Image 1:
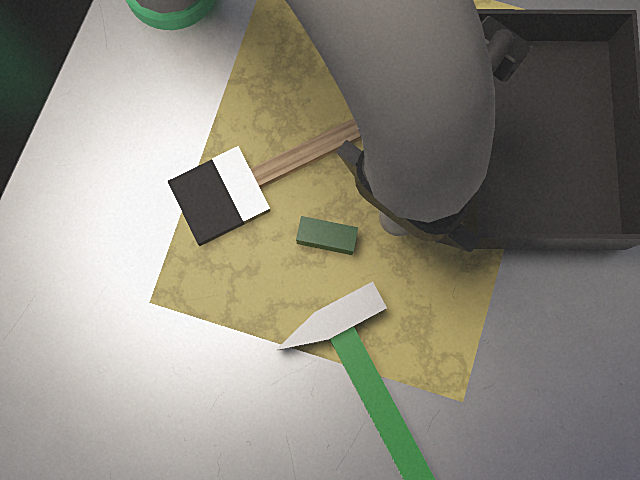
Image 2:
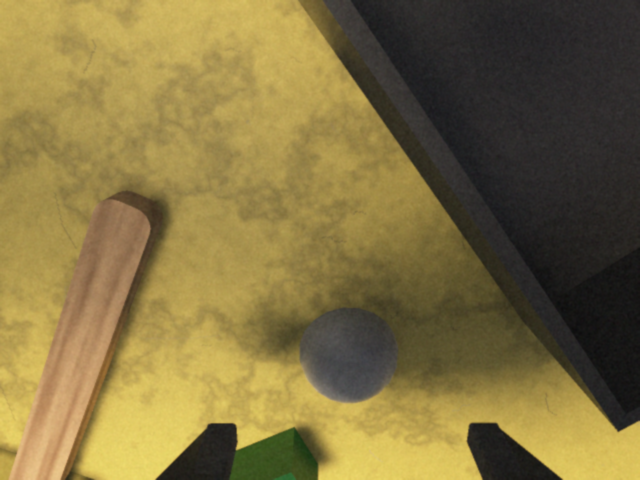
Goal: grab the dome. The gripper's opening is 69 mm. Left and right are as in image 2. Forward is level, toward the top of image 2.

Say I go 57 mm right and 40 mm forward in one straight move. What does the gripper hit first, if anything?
The tray
